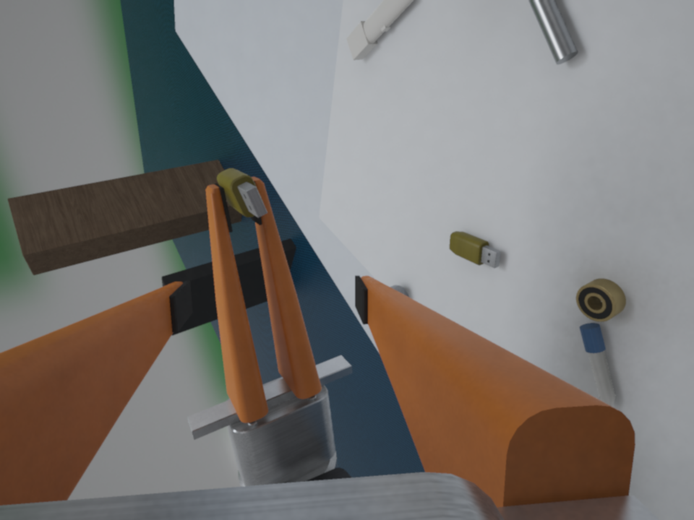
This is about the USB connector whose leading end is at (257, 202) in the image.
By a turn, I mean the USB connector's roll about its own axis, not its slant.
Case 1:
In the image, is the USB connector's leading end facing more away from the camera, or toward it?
Toward
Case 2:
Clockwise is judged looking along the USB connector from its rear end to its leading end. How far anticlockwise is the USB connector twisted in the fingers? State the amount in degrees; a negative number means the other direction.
-15
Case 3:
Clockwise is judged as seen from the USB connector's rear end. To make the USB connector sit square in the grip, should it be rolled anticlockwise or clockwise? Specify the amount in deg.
Anticlockwise, 15 degrees
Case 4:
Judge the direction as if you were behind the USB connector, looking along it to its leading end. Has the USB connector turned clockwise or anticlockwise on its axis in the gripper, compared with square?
Clockwise
